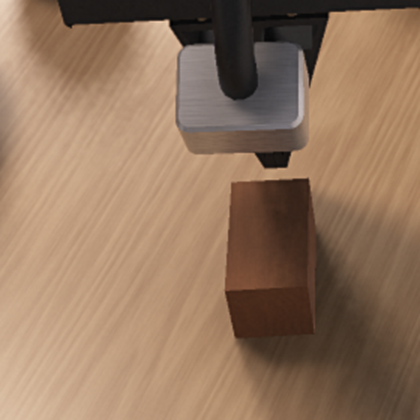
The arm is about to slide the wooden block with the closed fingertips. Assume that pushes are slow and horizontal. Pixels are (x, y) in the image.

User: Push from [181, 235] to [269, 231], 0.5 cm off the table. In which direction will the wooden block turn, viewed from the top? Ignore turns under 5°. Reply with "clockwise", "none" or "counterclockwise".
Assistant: clockwise
